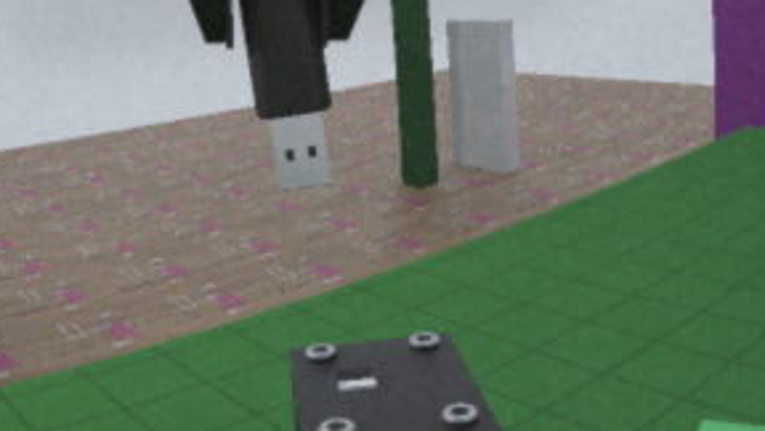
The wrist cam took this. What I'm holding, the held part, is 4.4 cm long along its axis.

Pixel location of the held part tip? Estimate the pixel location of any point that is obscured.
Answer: (304, 183)
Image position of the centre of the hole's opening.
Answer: (356, 379)
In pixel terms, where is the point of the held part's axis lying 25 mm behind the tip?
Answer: (281, 30)
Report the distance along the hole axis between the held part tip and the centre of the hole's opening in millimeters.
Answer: 35.5 mm
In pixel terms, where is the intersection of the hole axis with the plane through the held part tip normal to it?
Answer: (345, 180)
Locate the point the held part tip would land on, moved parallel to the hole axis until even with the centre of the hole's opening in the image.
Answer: (318, 381)
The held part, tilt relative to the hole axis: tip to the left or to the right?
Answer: right
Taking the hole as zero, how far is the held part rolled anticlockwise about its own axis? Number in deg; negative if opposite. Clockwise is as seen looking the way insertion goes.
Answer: 0.0
